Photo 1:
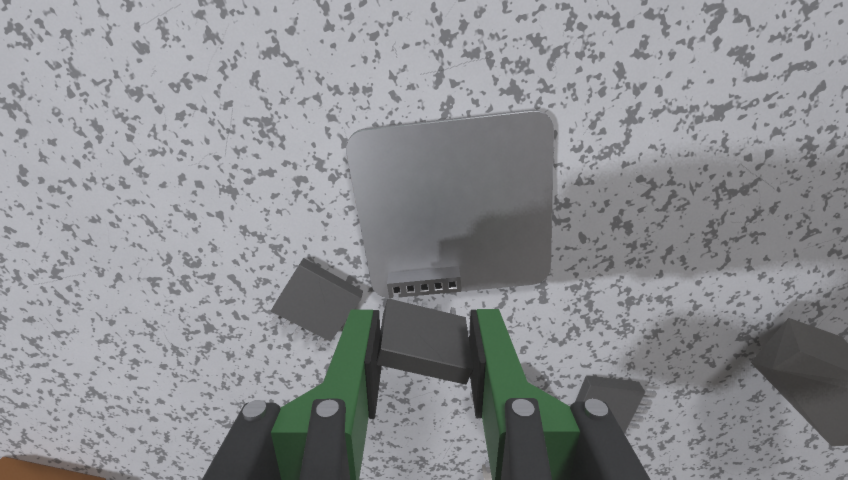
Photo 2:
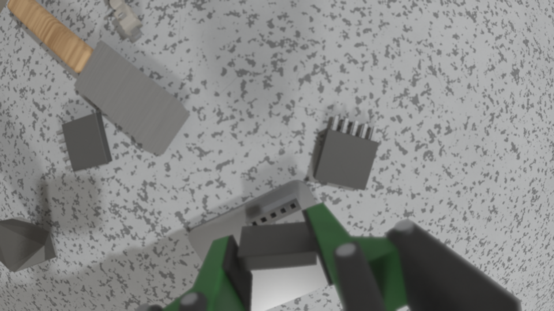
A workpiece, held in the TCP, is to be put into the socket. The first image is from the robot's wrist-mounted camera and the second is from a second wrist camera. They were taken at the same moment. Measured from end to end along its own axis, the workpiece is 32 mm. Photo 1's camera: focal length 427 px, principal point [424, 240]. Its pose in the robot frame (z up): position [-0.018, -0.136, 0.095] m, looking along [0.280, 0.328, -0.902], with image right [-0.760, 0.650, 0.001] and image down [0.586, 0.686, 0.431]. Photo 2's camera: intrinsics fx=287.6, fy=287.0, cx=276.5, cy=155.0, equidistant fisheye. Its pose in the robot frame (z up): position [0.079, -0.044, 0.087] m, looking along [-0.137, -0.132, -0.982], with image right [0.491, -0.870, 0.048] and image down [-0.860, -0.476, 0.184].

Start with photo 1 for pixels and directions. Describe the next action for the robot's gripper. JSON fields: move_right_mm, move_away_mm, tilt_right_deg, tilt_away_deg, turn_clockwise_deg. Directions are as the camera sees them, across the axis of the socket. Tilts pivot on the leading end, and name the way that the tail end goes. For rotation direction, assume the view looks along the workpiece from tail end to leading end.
{"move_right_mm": 0.0, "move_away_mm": -0.2, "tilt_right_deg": 0, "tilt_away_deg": 0, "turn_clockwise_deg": -23}

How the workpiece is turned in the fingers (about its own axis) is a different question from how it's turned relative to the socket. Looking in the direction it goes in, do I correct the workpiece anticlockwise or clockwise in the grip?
anticlockwise
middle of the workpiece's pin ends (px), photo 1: [424, 302]
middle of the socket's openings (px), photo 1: [424, 287]
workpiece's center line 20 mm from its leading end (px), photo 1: [424, 339]
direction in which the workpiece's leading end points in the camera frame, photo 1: [0.00, -0.43, 0.90]
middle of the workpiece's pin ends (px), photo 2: [274, 223]
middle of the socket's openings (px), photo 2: [273, 215]
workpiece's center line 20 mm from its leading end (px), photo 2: [276, 245]
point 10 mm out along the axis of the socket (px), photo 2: [274, 224]
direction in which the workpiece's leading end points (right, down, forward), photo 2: [-0.05, -0.18, 0.98]
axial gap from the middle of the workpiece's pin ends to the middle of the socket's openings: 0.92 cm
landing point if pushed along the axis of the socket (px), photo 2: [273, 215]
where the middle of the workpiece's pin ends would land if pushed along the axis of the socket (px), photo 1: [424, 288]

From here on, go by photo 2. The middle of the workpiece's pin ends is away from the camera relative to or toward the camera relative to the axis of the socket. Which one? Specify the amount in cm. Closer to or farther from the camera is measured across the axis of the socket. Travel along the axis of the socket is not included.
0.01 cm toward
